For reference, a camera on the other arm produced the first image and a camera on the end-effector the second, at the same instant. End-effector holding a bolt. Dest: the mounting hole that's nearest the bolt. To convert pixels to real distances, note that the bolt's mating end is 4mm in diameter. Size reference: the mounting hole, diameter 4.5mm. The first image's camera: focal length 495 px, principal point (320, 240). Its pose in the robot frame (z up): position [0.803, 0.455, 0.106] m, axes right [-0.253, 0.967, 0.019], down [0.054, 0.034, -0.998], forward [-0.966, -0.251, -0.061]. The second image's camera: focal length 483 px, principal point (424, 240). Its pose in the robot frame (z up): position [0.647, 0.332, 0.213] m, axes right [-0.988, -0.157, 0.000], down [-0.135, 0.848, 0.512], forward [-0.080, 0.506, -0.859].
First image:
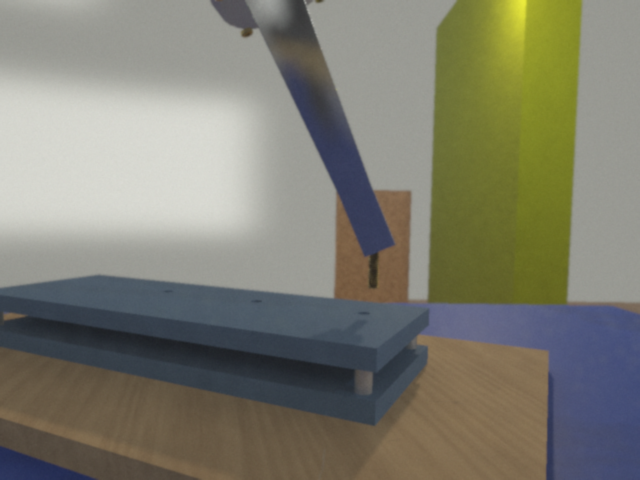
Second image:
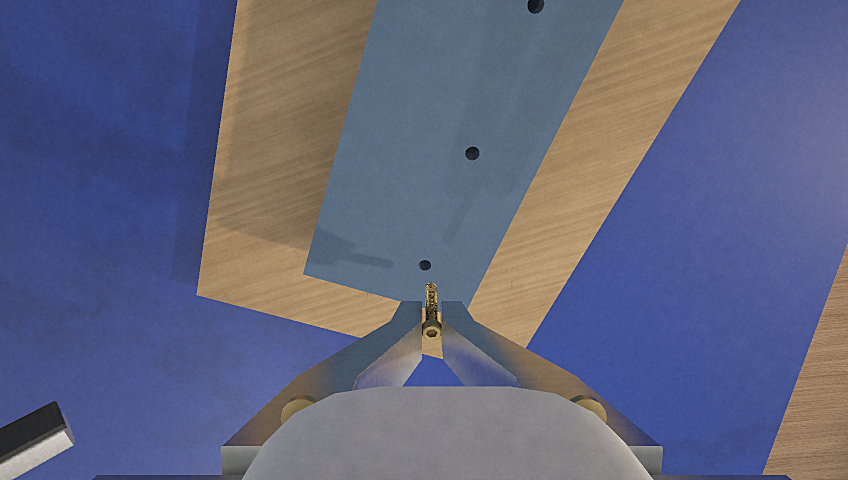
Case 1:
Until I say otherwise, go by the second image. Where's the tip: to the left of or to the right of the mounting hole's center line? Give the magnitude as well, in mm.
right, 2.0 mm
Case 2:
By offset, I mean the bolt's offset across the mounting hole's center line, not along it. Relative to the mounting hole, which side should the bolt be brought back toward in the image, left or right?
Left
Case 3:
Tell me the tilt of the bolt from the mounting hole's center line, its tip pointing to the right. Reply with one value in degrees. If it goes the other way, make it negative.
0
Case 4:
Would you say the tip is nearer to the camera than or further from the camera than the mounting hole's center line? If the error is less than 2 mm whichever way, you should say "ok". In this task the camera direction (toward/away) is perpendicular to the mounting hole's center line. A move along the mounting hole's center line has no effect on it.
further
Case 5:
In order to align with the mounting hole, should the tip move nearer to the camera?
yes
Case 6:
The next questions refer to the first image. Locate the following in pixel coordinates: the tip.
(372, 287)
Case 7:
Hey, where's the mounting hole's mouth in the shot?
(363, 313)
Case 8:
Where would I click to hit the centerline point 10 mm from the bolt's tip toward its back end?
(373, 259)
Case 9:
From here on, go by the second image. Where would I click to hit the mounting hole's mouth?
(424, 265)
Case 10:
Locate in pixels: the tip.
(430, 286)
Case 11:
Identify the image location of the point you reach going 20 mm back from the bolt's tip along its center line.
(431, 325)
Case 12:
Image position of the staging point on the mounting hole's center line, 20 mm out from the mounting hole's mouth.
(425, 300)
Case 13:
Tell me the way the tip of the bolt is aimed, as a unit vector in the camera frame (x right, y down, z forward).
[0.00, -0.51, 0.86]
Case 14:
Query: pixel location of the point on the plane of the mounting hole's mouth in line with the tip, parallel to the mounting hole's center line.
(430, 272)
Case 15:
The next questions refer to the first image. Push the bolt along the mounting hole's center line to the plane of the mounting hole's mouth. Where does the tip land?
(372, 312)
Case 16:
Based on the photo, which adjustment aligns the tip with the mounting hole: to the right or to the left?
left
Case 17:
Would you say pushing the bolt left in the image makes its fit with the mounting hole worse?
No
